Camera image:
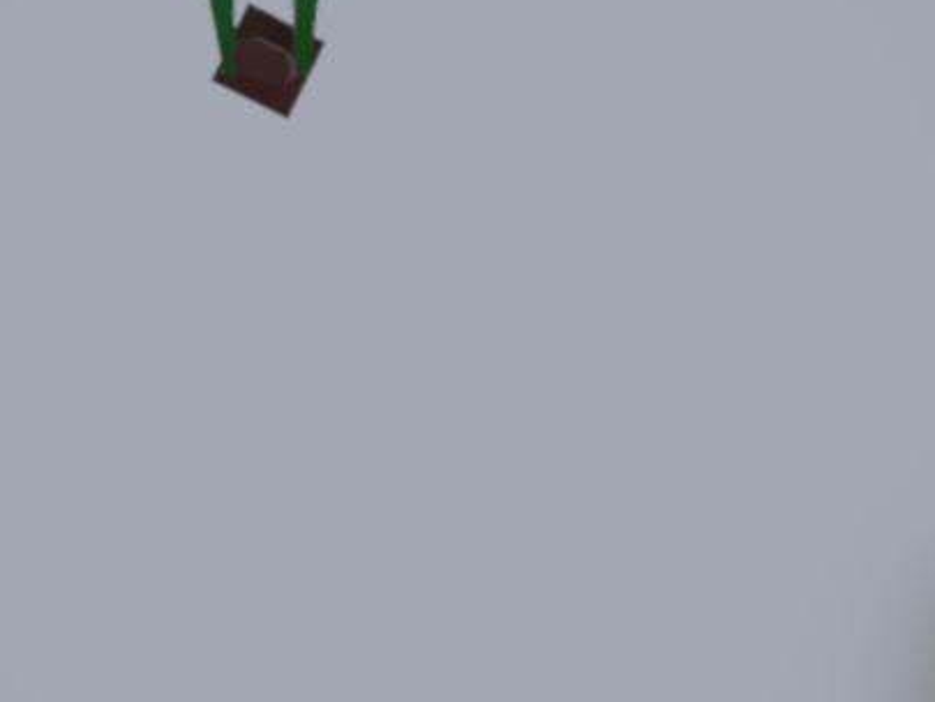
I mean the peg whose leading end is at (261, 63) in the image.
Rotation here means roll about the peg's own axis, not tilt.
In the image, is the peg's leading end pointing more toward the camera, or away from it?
toward
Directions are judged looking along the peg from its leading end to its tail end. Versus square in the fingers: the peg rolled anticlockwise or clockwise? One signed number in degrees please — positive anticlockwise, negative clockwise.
-29
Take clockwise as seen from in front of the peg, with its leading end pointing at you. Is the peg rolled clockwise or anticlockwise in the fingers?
clockwise
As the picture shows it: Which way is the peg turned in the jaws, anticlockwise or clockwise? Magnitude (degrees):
clockwise, 29°
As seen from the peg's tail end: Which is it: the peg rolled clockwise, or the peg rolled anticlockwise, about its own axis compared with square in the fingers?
anticlockwise
